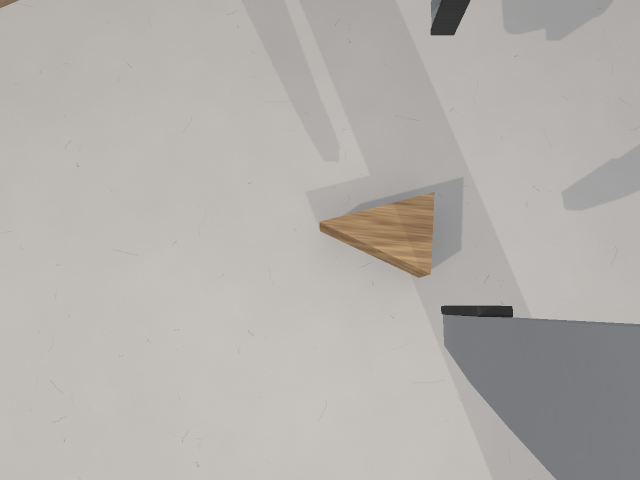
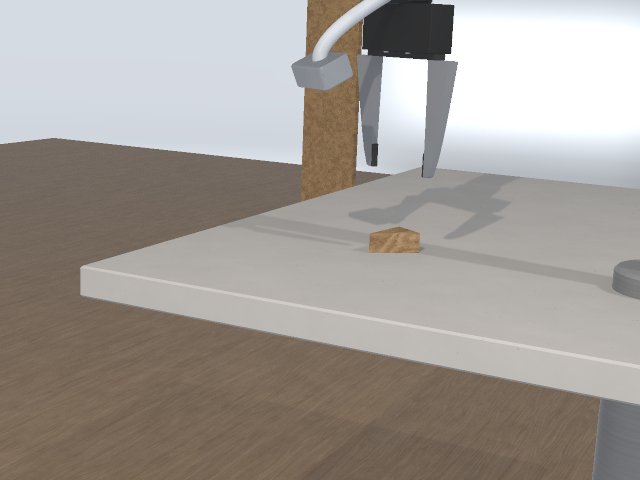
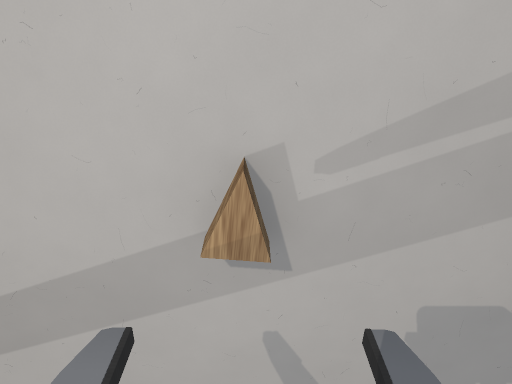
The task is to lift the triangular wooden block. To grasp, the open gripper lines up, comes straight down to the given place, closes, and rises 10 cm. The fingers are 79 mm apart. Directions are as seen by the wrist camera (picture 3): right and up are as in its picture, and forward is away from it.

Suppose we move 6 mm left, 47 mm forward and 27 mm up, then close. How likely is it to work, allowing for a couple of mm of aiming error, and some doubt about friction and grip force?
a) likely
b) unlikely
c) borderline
b

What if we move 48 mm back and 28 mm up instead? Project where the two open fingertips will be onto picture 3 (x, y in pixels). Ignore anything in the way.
(51, 291) and (434, 294)
